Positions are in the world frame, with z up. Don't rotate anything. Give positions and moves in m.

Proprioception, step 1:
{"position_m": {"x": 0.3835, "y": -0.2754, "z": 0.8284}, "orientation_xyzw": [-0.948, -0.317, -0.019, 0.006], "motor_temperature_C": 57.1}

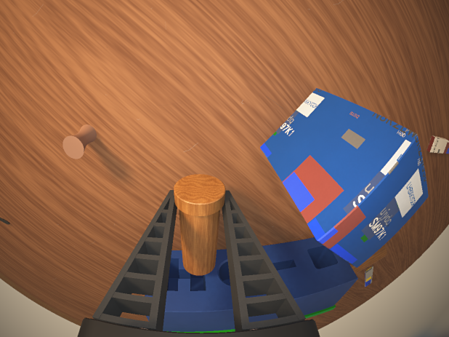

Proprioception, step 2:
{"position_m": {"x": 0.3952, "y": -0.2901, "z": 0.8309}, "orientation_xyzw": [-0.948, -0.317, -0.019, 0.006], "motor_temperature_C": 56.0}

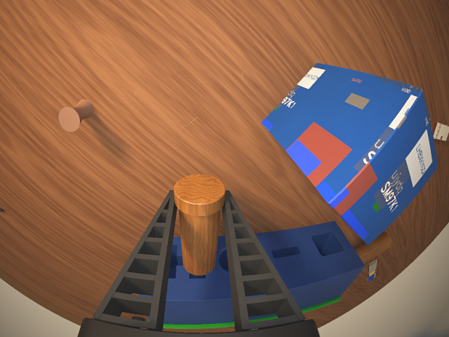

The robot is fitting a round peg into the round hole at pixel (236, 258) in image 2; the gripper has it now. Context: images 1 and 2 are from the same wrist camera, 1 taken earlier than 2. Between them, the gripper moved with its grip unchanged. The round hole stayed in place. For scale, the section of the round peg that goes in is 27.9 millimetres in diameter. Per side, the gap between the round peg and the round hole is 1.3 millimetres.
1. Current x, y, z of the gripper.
{"x": 0.3952, "y": -0.2901, "z": 0.8309}

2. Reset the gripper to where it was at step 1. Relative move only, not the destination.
{"x": -0.0117, "y": 0.0147, "z": -0.0025}

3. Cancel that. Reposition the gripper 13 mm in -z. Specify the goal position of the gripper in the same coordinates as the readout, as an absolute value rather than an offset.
{"x": 0.3952, "y": -0.2901, "z": 0.8179}
